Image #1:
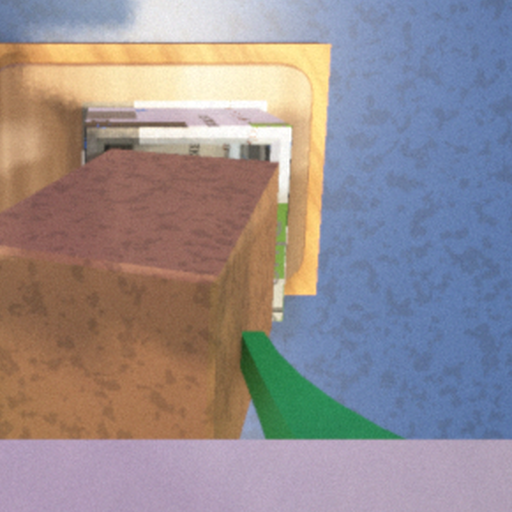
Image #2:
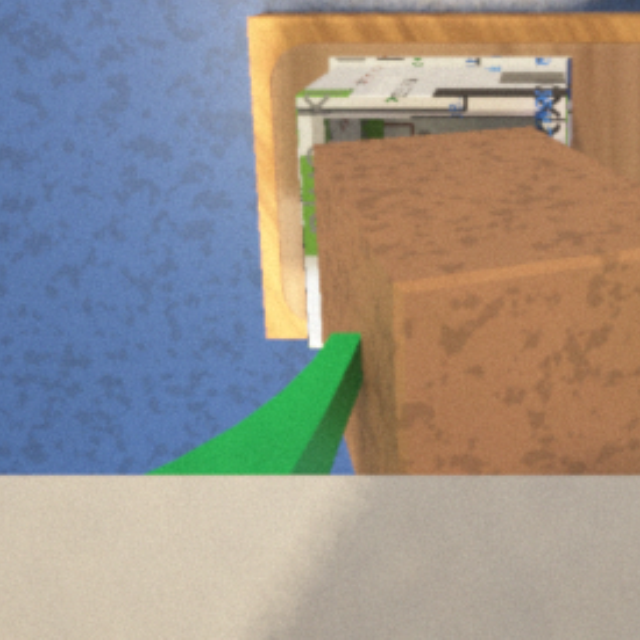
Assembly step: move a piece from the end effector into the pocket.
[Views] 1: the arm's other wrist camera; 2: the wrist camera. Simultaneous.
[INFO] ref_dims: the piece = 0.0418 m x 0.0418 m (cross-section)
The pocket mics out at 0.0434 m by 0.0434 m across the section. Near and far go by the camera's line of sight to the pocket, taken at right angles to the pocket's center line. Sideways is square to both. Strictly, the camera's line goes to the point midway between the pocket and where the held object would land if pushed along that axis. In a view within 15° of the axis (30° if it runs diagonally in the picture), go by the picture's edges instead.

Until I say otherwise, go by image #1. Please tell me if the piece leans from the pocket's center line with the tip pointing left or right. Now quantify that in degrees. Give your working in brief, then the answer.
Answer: Tip at [191, 235]
50 mm back along its center line: [124, 323]
If it were straight, that would be at [227, 325]
The difference has a component of 95.4 px left
At about 5.56 px/mm, that's 95.4 / 5.56 = 17.2 mm
Its back end leans asin(17.2 / 50) = 20° that way, so its tip points right
So: Right, 20°

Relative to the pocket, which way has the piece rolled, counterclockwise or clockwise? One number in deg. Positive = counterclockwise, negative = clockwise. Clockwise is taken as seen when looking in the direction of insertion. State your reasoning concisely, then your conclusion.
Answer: Across its tip, its midline runs from [116, 226] to [272, 245]
Matched to the pocket, that would run from [116, 226] to [272, 245]
So it's rolled about 0°
So: 0
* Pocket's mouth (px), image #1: [186, 226]
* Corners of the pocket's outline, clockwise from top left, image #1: [104, 145], [272, 145], [265, 304], [104, 304]
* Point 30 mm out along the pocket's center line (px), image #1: [203, 268]
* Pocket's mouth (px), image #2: [434, 225]
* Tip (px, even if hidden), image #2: [428, 240]
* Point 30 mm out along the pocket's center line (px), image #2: [412, 286]
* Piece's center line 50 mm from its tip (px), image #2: [515, 350]
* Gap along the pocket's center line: 7.8 mm
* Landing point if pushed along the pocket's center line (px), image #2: [433, 226]
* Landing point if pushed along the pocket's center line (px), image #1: [187, 225]

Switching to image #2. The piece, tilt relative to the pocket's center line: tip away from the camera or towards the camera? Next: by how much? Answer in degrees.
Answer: Away, 9°

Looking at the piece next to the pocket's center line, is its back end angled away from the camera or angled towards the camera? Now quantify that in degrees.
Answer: Towards, 9°

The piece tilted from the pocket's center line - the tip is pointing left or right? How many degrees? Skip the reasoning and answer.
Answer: Left, 19°
